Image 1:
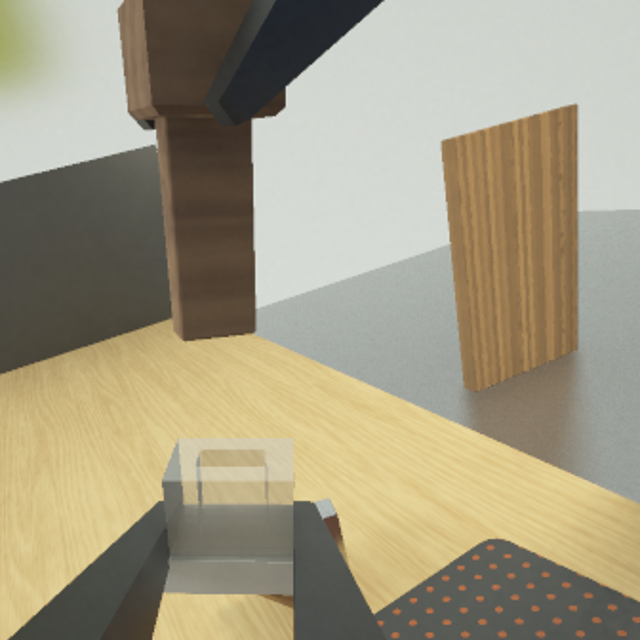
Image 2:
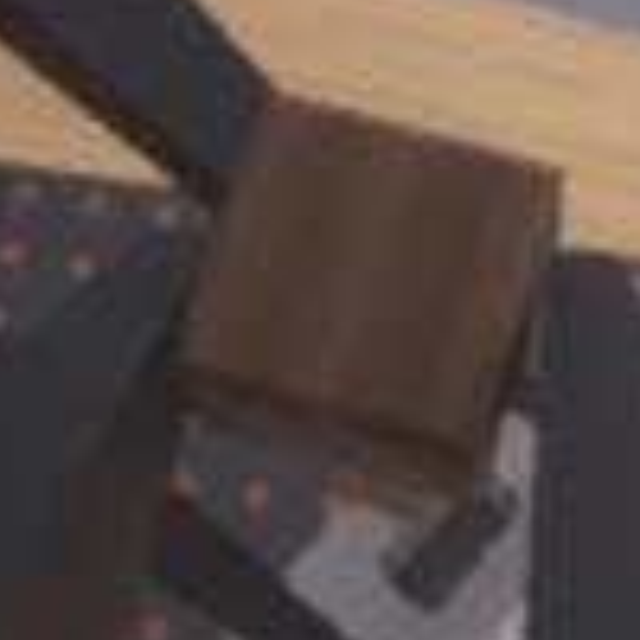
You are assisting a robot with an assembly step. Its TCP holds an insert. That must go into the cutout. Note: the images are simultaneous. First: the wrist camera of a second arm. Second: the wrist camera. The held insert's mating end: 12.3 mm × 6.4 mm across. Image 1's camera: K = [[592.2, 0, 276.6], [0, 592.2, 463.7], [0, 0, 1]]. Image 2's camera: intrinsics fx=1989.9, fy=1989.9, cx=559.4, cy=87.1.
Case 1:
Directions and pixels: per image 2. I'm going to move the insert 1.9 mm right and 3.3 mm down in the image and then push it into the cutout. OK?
No. Roll the insert 23 deg clockwise, as seen from its rear end. Then make that move, and slide it straight in.
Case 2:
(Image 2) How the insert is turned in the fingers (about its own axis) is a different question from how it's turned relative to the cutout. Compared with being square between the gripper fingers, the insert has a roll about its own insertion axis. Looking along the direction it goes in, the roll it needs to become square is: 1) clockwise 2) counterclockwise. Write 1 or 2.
2
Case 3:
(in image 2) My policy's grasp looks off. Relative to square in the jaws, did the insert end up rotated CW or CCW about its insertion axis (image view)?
CW
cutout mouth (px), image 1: [231, 458]
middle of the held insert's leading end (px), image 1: [215, 332]
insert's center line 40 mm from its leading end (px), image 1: [198, 26]
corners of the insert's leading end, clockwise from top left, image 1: [172, 332], [244, 324], [258, 333], [182, 342]
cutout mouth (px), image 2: [449, 533]
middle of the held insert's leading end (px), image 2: [411, 434]
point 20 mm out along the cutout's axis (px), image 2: [439, 490]
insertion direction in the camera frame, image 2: [-0.01, 0.37, 0.93]
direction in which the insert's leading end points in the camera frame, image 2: [-0.01, 0.37, 0.93]
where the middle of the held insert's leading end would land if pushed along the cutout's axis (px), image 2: [428, 494]
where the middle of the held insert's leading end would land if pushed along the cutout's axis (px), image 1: [222, 467]
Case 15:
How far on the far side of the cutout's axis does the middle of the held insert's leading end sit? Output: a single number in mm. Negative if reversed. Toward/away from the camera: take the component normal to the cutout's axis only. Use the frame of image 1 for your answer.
-3.4
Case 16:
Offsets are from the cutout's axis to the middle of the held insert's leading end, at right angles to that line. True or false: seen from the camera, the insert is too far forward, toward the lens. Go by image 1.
True
